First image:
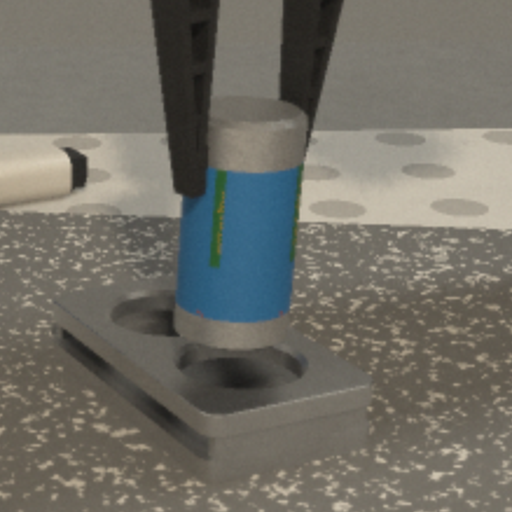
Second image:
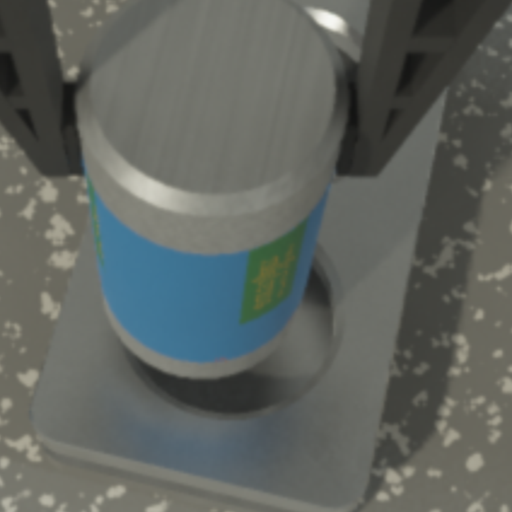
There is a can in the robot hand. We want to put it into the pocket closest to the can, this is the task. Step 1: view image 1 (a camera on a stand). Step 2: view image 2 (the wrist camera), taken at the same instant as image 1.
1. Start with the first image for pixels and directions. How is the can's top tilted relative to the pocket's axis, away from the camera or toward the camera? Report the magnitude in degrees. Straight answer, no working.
Away, 1 degree

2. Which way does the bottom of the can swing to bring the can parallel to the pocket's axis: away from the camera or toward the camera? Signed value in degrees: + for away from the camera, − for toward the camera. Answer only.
+1

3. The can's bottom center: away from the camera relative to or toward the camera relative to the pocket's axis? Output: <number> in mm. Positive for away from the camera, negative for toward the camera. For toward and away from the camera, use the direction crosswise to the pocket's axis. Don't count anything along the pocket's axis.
-3.5

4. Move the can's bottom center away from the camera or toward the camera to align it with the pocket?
Away

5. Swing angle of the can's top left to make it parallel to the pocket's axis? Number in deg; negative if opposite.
+1
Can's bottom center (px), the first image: (230, 333)
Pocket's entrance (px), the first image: (240, 361)
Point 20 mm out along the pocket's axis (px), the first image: (244, 302)
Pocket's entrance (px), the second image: (230, 308)
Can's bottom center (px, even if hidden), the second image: (202, 286)
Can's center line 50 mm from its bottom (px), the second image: (209, 158)
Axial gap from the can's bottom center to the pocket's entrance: 10.6 mm
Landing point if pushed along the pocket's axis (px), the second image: (202, 306)
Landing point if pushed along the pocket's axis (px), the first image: (228, 365)
